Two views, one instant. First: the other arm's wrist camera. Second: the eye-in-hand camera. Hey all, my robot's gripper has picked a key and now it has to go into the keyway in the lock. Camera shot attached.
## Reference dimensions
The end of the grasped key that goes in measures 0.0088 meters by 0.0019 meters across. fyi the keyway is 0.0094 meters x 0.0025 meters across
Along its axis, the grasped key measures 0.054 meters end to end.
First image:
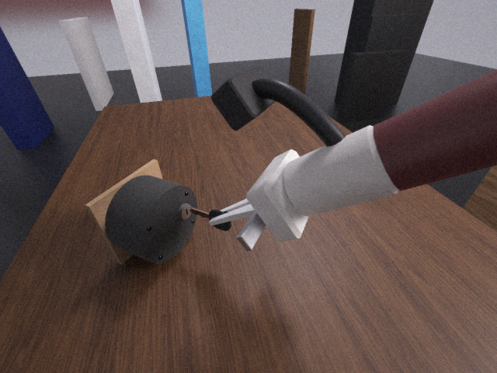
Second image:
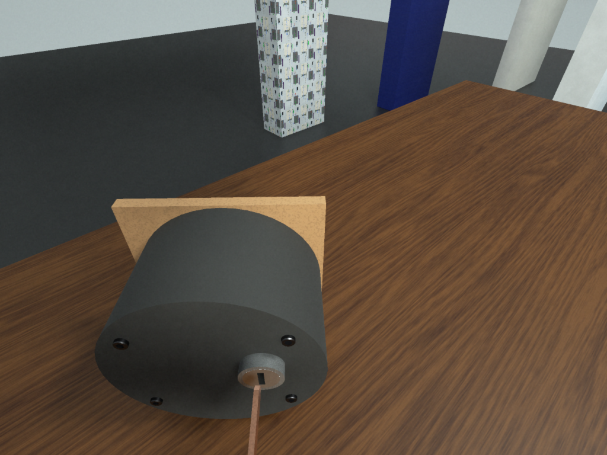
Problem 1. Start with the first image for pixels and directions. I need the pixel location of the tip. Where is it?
(190, 210)
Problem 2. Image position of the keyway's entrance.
(186, 212)
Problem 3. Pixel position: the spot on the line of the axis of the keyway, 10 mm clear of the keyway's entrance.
(193, 214)
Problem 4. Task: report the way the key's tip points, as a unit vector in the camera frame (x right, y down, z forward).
[-0.90, -0.25, 0.35]
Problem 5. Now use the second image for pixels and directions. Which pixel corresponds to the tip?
(257, 387)
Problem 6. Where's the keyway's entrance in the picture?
(261, 378)
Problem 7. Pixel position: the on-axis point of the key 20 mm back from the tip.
(252, 449)
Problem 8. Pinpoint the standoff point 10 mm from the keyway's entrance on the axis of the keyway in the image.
(259, 405)
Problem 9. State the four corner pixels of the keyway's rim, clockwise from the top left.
(257, 372), (263, 372), (265, 384), (259, 384)
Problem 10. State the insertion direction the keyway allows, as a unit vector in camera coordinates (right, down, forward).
[-0.02, -0.63, 0.77]
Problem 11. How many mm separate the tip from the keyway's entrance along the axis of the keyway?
6.1 mm
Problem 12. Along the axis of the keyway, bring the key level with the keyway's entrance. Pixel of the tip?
(259, 371)
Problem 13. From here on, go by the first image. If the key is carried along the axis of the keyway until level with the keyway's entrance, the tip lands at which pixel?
(185, 208)
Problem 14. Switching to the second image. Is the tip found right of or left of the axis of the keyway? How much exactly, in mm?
left, 1.0 mm
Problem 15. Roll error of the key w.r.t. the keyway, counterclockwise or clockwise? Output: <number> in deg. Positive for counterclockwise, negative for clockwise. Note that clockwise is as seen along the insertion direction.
-1
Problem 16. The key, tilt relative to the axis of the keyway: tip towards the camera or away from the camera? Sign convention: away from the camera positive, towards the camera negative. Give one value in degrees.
0
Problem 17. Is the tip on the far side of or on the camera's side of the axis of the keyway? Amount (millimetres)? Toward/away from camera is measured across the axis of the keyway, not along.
camera's side, 5.7 mm
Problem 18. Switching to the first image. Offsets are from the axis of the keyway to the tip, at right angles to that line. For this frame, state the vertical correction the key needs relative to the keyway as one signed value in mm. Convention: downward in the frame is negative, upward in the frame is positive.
-3.4 mm
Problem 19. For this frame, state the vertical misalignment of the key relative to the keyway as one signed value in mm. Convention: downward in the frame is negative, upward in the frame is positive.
+3.4 mm
